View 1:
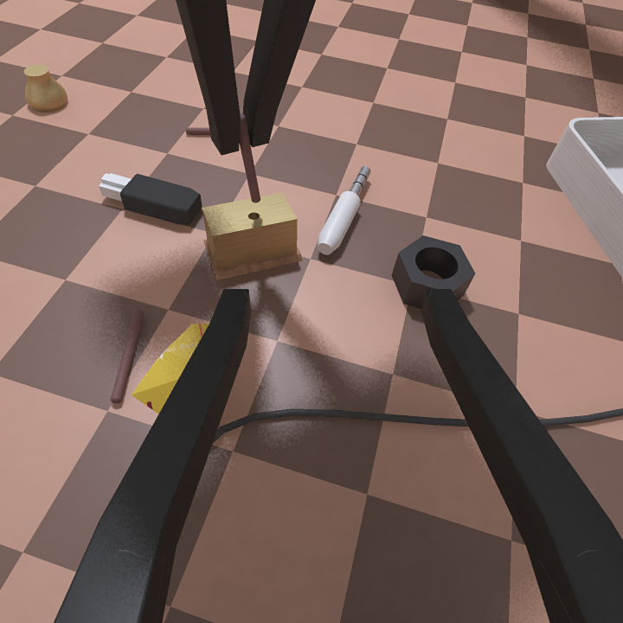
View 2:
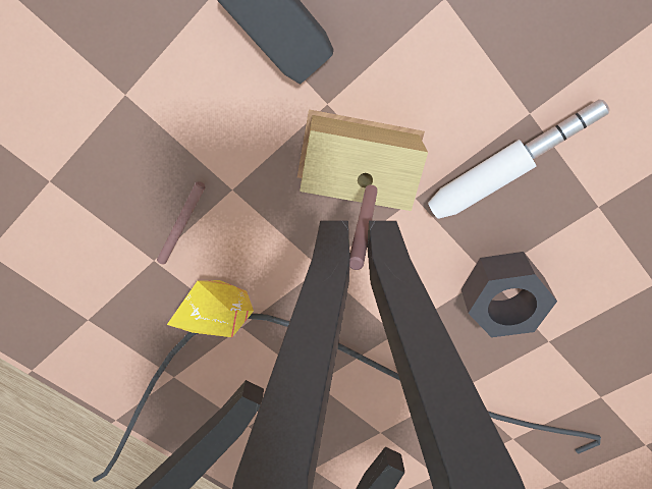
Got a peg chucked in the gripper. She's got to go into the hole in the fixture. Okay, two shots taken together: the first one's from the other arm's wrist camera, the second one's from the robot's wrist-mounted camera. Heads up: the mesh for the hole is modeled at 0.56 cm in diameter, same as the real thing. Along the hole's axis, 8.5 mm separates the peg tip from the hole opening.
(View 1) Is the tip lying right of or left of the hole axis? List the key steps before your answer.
Tip at (256, 200), hole at (253, 216)
Gap along the axis ≈ 8.5 mm
Pushed straight in, it lands at (257, 215)
Its miss has a component of 3.2 px right
Scale that way ≈ 2.09 px/mm
Offset = 3.2 / 2.09 = 1.5 mm
=> Right
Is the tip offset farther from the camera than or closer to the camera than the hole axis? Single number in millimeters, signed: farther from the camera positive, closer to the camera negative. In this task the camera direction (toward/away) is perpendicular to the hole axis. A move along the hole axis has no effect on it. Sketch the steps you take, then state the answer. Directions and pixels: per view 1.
View 1: tip at (256, 200), hole at (253, 216)
View 2: tip at (371, 189), hole at (365, 180)
Let g be the gap along the axis, d the offset away from view 1's camera, and s the offset to the right in view 1
s ≈ 1.5 mm
In view 1 it looks 7.1 mm out along the axis: 0.8 g + 0.6 d = 7.1
In view 2 it looks 3.5 mm out along the axis: 0.36 g - 0.76 d + 0.54 s = 3.5
Solving: g = 8.5 mm, d = 0.5 mm
=> 0.5
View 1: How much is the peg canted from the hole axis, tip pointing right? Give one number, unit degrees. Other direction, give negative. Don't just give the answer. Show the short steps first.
Tip at (256, 200)
30 mm back along its center line: (245, 147)
If it were straight, that would be at (252, 140)
The difference has a component of 7.6 px left
At about 2.41 px/mm, that's 7.6 / 2.41 = 3.2 mm
Its rear end leans asin(3.2 / 30) = 6° that way, so its tip points right
=> 6
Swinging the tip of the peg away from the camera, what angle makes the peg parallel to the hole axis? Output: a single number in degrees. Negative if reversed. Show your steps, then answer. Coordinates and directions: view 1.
If it were straight, the peg would be seen about 55° from end-on
It's seen about 46° from end-on
Its rear end leans 55 - 46 = 9° closer to the camera, so its tip points farther from the camera
=> -9
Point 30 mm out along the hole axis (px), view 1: (250, 159)
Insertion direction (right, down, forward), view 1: [-0.03, 0.66, 0.75]
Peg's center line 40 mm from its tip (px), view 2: (357, 254)
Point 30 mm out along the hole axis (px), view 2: (370, 215)
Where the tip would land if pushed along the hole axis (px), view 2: (369, 180)
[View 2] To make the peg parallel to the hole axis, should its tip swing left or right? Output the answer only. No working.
Left
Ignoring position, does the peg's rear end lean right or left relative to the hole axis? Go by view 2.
Left
